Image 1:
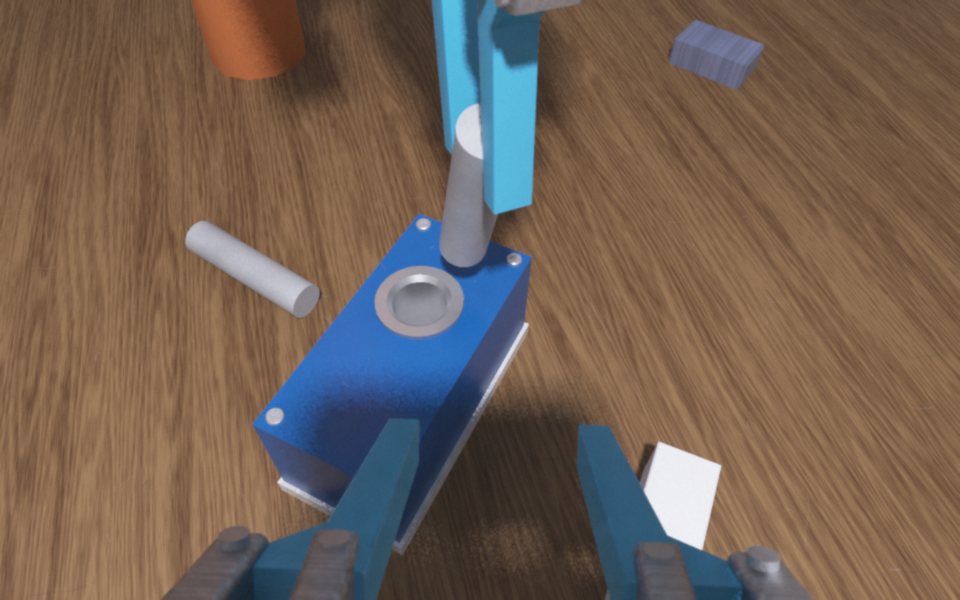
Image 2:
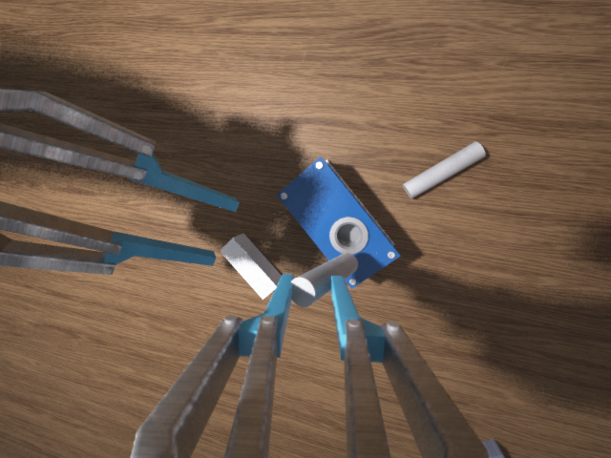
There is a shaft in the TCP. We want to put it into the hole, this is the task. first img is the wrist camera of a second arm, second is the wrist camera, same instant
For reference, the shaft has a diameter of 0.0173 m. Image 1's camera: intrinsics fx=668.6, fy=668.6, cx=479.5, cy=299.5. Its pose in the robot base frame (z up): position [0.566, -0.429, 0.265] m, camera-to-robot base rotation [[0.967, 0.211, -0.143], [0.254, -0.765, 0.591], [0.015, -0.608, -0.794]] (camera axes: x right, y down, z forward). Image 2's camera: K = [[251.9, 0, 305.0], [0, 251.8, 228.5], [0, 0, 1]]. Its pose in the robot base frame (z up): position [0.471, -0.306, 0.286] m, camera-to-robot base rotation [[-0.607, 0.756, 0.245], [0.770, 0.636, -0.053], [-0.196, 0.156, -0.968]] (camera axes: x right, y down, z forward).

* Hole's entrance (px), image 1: [419, 299]
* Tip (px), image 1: [463, 244]
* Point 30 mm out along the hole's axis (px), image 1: [414, 247]
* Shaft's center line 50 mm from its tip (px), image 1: [479, 175]
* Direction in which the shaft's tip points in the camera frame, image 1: [-0.12, 0.33, 0.94]
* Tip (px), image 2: [347, 263]
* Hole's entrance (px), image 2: [348, 236]
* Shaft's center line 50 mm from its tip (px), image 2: [319, 280]
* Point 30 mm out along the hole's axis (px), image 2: [347, 243]
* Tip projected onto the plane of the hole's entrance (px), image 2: [348, 256]
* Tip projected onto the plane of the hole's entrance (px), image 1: [463, 284]

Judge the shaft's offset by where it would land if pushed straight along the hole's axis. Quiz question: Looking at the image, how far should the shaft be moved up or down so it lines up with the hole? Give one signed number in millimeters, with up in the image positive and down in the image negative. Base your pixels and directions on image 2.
+18 mm

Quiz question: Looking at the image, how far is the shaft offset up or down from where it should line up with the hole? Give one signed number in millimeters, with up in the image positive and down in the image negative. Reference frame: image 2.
-18 mm

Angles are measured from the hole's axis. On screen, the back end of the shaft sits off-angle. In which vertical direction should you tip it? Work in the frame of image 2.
Down

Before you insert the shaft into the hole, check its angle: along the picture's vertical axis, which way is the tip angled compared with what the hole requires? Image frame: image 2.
Down

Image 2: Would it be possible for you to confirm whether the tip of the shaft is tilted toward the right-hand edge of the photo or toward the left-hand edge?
It is tilted toward the right-hand edge.

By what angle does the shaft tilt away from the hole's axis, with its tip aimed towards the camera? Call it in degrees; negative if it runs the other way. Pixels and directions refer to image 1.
-18
